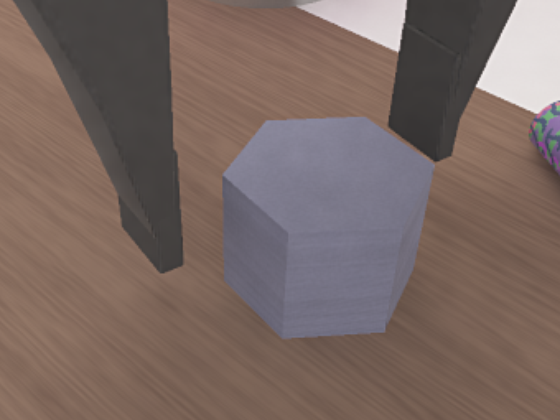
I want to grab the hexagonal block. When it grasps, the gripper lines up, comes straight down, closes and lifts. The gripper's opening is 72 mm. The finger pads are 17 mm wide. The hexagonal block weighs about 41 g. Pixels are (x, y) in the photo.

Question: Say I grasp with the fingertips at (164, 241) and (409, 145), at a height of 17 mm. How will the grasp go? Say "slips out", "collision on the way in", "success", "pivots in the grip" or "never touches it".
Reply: success
